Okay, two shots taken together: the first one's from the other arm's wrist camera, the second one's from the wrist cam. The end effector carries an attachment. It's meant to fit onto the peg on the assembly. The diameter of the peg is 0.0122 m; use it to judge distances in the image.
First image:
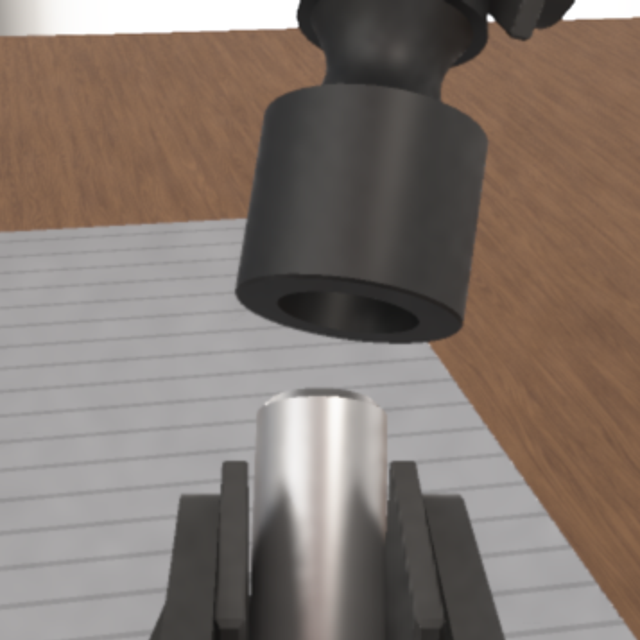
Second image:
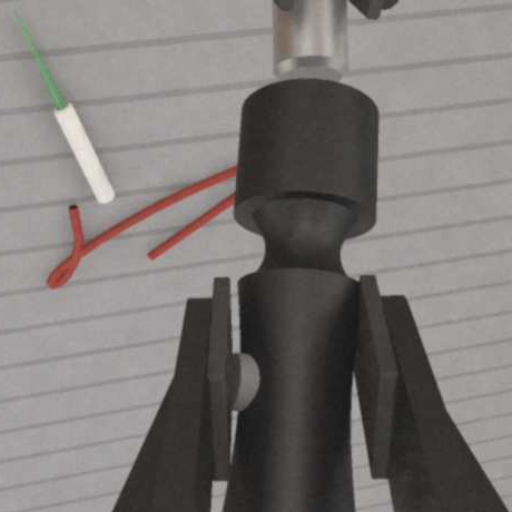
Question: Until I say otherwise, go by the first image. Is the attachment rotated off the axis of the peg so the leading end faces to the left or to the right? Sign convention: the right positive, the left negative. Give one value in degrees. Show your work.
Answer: Leading end at (347, 313)
20 mm back along its center line: (379, 108)
If it were straight, that would be at (351, 117)
The difference has a component of 27.0 px to the right
At about 10.59 px/mm, that's 27.0 / 10.59 = 2.5 mm
Its back end leans asin(2.5 / 20) = 7° that way, so its leading end points to the left
=> -7
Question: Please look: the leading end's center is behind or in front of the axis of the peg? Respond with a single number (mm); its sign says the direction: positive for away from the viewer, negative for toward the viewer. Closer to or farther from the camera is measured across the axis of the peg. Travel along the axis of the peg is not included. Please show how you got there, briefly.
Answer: The first image: leading end at (347, 313), peg at (322, 404)
The second image: leading end at (309, 113), peg at (311, 78)
Let g be the gap along the axis, d the offset away from the first image's camera, and s the offset to the right in the first image
s ≈ 2.2 mm
In the first image it looks 8.4 mm out along the axis: 0.95 g - 0.3 d = 8.4
In the second image it looks 5.3 mm out along the axis: 0.93 g + 0.33 d - 0.15 s = 5.3
Solving: g = 7.5 mm, d = -4.2 mm
=> -4.2
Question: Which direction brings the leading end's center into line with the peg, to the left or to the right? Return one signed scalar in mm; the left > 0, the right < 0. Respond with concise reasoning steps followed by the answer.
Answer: Leading end at (347, 313), peg at (322, 404)
Gap along the axis ≈ 7.5 mm
Pushed straight on, it lands at (346, 391)
Its miss has a component of 23.9 px to the right
Scale that way ≈ 10.94 px/mm
Offset = 23.9 / 10.94 = 2.2 mm
=> 2.2
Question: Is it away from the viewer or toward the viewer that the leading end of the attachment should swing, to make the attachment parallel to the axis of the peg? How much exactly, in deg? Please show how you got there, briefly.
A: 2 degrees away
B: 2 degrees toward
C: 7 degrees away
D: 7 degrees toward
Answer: Leading end at (347, 313)
20 mm back along its center line: (379, 108)
If it were straight, that would be at (351, 117)
The difference has a component of 12.9 px toward the viewer
At about 5.48 px/mm, that's 12.9 / 5.48 = 2.4 mm
Its back end leans asin(2.4 / 20) = 7° that way, so its leading end points away from the viewer
=> D
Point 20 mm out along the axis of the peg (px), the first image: (326, 208)
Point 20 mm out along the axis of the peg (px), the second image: (313, 199)
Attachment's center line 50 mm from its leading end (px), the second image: (292, 442)
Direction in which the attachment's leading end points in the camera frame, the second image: [0.07, -0.96, 0.29]
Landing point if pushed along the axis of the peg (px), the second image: (308, 66)
